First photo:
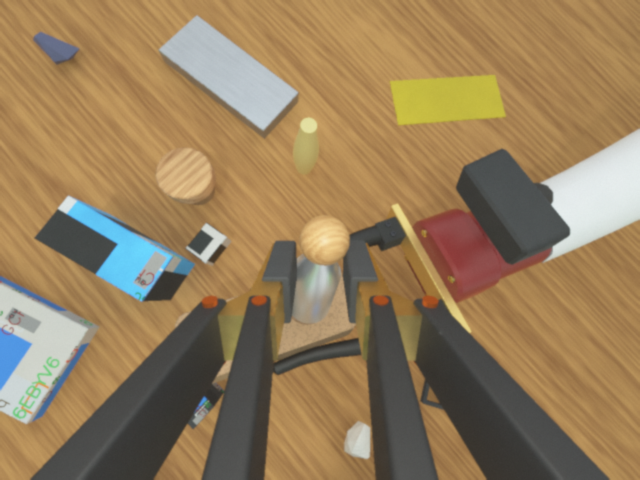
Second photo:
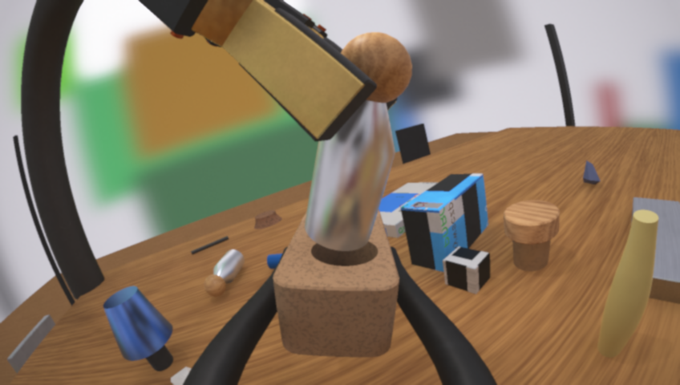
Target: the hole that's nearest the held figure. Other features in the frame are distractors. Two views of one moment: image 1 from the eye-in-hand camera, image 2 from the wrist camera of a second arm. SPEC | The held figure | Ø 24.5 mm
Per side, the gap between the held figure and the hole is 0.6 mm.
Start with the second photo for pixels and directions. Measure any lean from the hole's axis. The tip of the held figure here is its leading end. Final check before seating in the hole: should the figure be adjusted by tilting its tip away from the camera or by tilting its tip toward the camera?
It should be adjusted by tilting its tip 13° toward the camera.
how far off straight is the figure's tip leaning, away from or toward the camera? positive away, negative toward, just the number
+13°
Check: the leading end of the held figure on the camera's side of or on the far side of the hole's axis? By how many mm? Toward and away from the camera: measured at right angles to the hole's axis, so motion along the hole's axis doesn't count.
0.4 mm to the camera's side
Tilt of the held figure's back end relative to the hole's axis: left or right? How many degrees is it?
11 deg right
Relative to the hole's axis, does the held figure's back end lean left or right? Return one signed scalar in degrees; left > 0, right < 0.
-11
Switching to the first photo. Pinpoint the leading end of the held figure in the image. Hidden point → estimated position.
[308, 304]
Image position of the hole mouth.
[307, 303]
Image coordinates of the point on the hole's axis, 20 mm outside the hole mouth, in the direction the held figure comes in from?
[305, 294]
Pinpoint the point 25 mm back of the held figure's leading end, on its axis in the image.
[314, 281]
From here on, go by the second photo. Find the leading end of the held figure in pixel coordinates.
[337, 230]
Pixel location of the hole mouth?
[344, 249]
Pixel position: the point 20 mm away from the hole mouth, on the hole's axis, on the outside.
[344, 199]
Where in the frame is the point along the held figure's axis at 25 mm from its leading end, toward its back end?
[351, 168]
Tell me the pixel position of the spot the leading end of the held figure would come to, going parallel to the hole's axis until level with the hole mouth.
[337, 250]
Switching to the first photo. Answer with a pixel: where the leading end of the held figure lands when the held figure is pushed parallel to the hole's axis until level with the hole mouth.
[309, 307]
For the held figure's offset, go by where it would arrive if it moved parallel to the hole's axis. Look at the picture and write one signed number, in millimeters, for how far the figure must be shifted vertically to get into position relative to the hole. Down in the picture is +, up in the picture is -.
-2.4 mm
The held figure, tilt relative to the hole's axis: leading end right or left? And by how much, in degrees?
8 deg left
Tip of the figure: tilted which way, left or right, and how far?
8° to the left
